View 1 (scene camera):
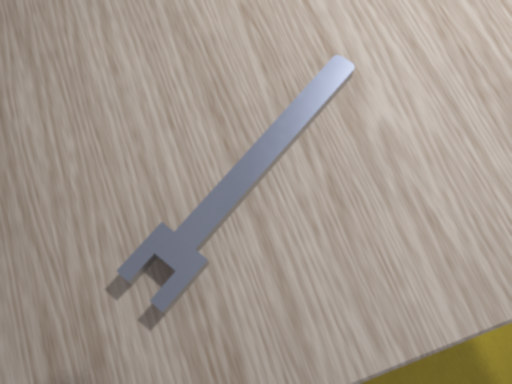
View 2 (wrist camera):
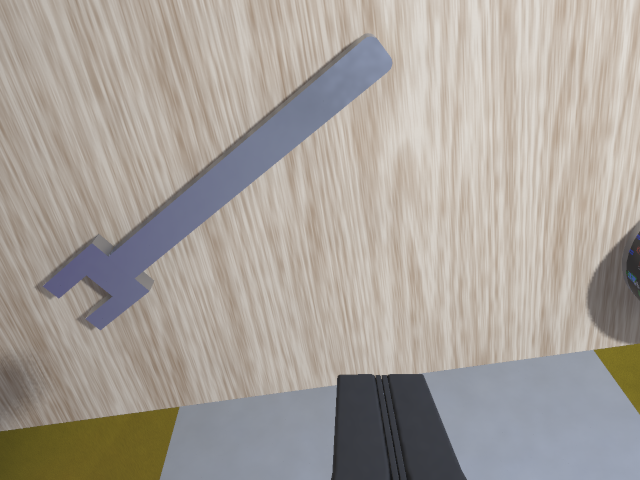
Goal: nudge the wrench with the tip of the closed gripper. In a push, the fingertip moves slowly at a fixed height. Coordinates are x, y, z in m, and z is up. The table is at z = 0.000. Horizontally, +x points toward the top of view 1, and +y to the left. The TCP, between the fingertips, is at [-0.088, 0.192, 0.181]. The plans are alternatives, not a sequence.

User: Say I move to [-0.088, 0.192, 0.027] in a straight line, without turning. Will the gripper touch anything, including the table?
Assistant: No

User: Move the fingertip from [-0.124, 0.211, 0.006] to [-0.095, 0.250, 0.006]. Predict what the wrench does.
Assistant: It slides, and turns counterclockwise by about 20° (seen from above).

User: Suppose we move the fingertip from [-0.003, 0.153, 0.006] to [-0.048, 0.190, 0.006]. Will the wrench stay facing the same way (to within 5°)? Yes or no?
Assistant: Yes

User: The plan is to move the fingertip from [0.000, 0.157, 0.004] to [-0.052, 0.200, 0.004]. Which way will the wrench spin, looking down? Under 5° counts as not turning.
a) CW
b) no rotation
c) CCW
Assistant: b

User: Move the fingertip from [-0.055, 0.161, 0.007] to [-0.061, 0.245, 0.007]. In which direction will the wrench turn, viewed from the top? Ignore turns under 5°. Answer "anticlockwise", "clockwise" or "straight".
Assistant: anticlockwise

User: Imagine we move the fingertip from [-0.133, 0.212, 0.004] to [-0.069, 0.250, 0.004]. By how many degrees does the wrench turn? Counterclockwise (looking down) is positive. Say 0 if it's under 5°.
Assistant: 26

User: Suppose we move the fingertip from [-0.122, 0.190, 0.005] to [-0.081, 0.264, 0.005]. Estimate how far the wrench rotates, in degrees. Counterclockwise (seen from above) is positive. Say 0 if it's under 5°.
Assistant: 31

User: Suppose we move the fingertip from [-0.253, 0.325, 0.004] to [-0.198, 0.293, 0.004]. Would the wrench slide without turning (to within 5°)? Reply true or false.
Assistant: true
